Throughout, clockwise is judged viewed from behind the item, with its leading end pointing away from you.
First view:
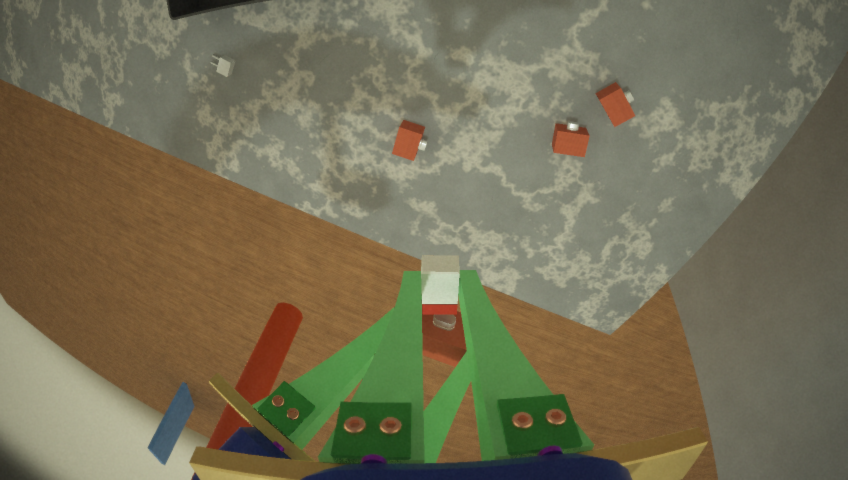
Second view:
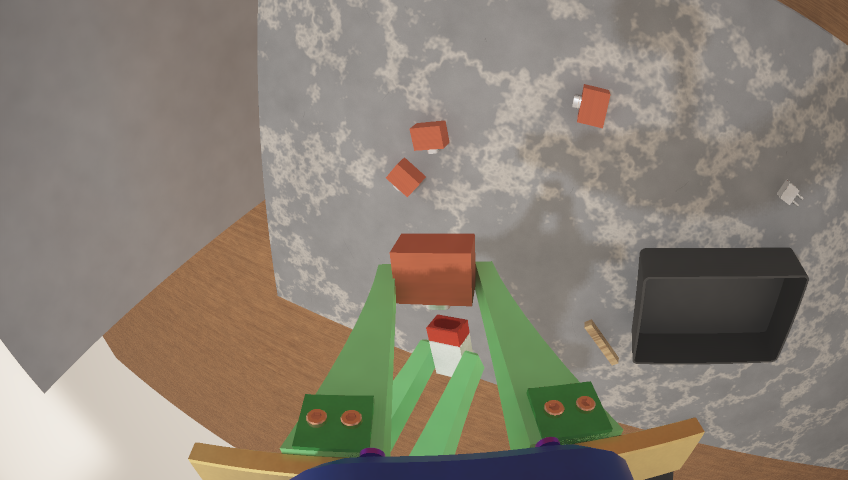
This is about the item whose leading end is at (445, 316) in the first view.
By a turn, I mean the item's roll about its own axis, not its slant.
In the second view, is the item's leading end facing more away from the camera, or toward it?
Away
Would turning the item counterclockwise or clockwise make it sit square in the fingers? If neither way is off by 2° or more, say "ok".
Counterclockwise
